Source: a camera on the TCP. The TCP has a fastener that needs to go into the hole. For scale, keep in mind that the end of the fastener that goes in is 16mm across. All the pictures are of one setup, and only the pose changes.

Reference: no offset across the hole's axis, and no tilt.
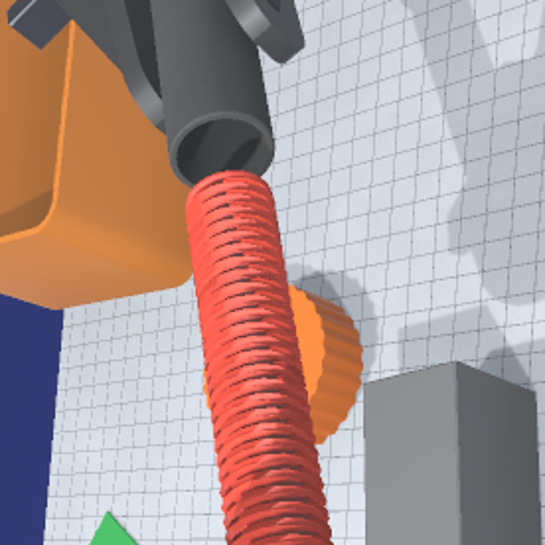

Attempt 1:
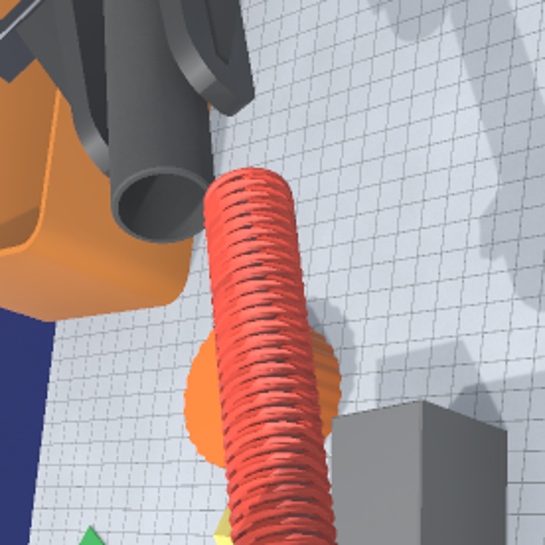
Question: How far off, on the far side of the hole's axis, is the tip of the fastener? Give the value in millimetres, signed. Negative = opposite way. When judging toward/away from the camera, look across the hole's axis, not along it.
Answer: -4.9

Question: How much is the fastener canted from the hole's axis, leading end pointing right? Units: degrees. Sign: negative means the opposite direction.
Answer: 0.0

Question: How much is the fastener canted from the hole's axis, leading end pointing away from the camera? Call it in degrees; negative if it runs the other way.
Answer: 0.0

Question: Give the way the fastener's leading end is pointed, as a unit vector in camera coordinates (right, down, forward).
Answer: [-0.07, -0.89, 0.46]

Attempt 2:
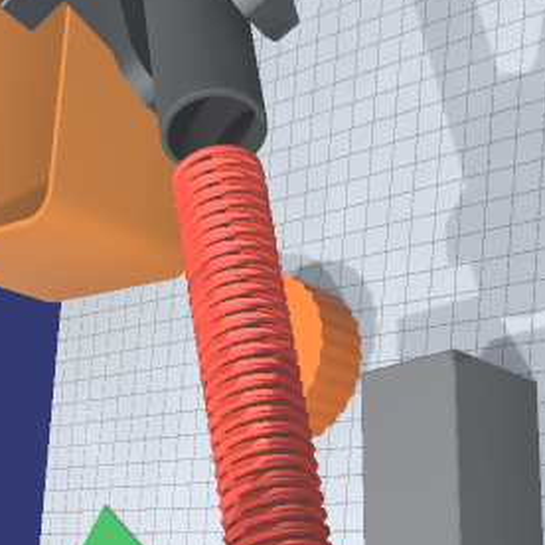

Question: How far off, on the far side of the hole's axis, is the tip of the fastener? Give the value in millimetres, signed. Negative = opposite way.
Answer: -2.4

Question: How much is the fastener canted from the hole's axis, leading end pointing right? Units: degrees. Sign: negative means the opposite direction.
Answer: -0.9

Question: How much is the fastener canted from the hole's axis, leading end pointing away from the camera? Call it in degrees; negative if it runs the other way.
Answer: -5.5

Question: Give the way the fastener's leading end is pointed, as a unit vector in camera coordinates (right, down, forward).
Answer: [-0.13, -0.92, 0.38]

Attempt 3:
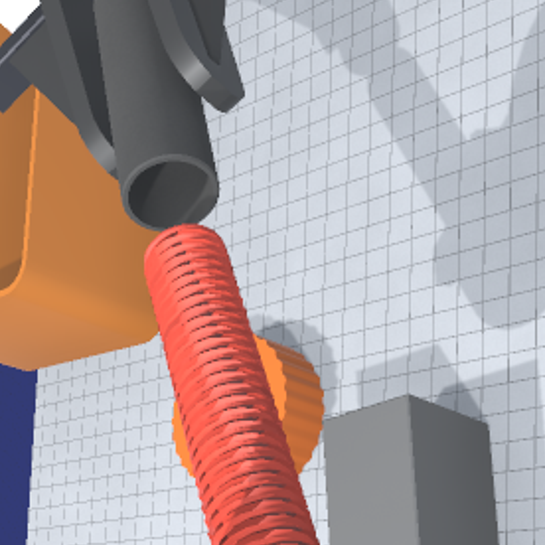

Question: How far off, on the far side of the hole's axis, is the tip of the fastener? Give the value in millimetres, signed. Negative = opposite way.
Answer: -2.0

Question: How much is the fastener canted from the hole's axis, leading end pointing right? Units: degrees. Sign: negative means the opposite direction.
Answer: -3.6

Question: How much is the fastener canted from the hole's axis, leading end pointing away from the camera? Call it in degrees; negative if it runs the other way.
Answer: 5.0

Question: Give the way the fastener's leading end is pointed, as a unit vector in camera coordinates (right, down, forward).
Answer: [-0.19, -0.79, 0.59]

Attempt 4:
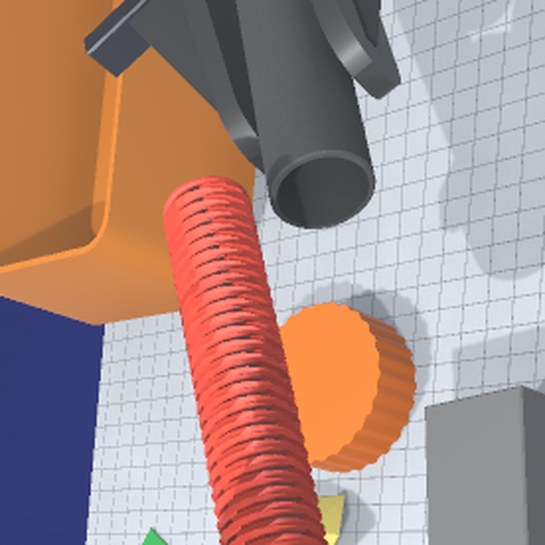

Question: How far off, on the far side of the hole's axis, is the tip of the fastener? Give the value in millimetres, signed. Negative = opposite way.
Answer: -4.9

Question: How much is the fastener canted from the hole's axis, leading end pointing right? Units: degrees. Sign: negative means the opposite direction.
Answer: -2.7

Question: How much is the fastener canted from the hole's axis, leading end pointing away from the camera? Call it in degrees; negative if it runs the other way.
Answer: 0.2

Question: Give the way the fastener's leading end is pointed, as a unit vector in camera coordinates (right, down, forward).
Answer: [-0.15, -0.87, 0.47]

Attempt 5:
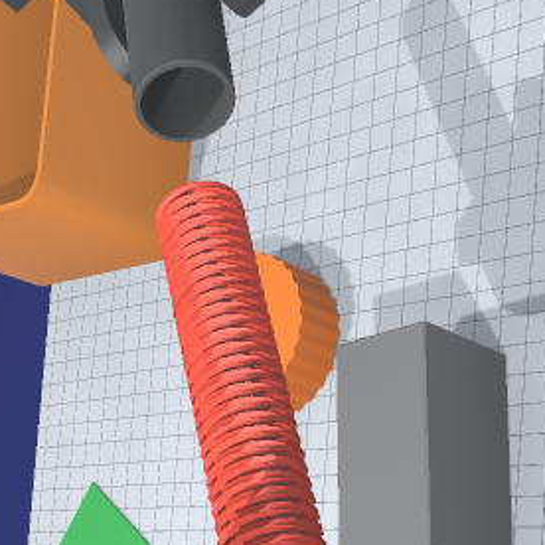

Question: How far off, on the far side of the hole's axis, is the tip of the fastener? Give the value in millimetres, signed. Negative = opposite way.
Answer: -0.1

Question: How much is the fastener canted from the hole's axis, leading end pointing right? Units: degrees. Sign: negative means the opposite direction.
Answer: -3.6

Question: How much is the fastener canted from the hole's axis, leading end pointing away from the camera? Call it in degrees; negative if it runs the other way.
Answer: 1.0

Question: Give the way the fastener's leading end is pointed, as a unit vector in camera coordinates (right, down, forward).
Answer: [-0.16, -0.86, 0.48]

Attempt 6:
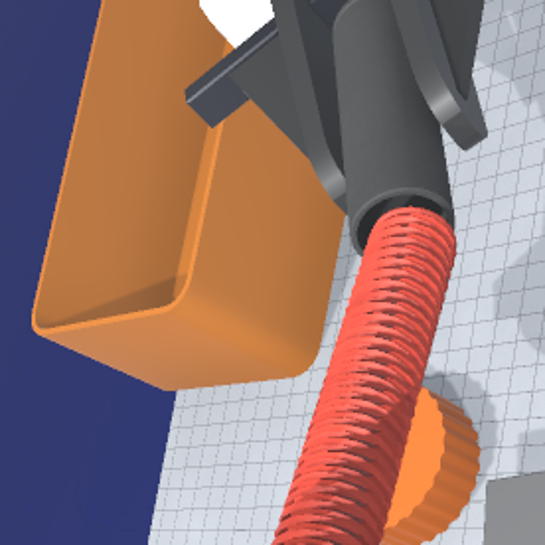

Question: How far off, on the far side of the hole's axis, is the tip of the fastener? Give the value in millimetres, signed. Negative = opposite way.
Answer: -1.0

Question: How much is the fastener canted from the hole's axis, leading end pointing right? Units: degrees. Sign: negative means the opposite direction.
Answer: 15.5

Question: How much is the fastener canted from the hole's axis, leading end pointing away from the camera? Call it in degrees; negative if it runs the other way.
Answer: 4.6

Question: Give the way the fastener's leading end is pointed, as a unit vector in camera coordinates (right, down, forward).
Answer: [0.28, -0.80, 0.53]
